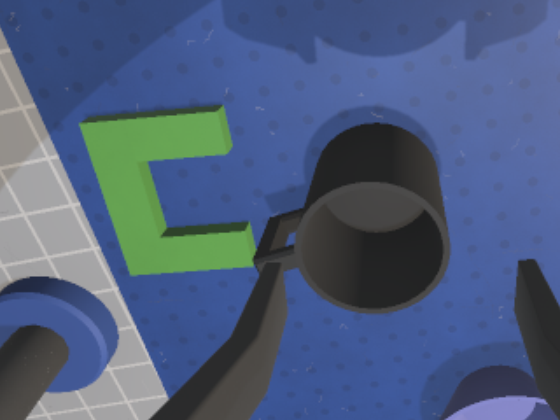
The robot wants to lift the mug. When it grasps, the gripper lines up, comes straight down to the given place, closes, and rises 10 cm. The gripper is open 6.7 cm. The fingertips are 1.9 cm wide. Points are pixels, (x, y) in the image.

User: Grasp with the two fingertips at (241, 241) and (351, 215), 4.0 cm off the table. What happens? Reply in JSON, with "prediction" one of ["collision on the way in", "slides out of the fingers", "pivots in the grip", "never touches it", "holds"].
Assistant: {"prediction": "holds"}
